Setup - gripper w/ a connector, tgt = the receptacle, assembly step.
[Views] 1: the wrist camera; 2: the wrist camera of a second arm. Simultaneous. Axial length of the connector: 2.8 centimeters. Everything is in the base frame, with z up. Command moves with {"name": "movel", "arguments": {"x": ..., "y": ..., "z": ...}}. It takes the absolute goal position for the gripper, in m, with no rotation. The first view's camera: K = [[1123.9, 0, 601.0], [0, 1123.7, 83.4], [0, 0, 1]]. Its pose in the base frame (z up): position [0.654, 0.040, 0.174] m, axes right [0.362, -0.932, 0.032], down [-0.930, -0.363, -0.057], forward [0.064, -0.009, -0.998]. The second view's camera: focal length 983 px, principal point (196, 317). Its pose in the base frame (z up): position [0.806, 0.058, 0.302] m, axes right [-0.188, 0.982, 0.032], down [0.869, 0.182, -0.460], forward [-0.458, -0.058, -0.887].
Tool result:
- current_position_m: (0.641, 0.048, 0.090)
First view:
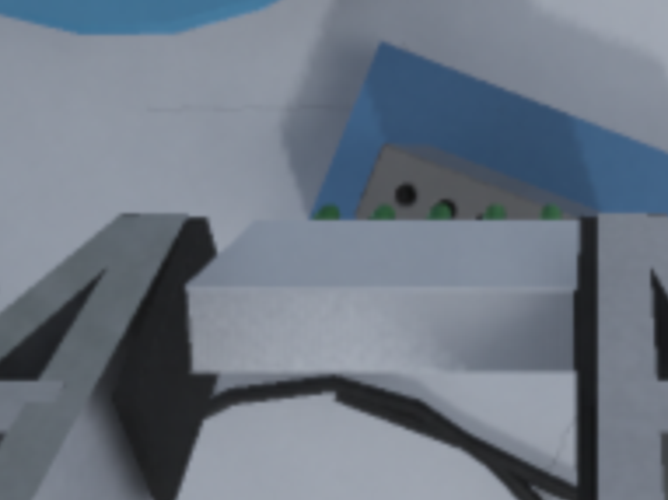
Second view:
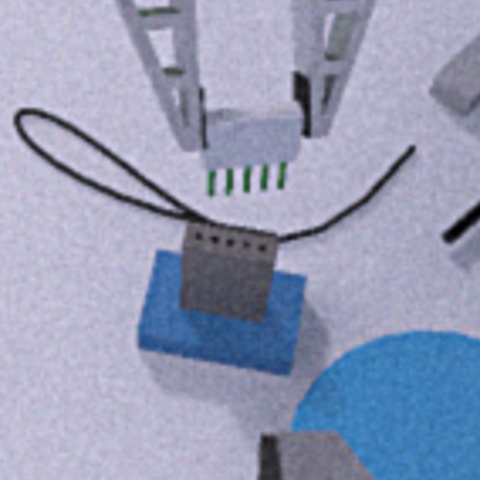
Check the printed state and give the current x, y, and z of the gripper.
(0.641, 0.048, 0.090)

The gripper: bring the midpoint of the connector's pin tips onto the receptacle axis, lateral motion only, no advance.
{"name": "movel", "arguments": {"x": 0.639, "y": 0.045, "z": 0.090}}

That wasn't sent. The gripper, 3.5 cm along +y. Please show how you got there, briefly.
Now at (0.641, 0.048, 0.090)
Move by (0.000, 0.035, 0.000)
x: 0.641 + 0.000 = 0.641
y: 0.048 + 0.035 = 0.083
z: 0.090 + 0.000 = 0.090
Final answer: {"name": "movel", "arguments": {"x": 0.641, "y": 0.083, "z": 0.090}}
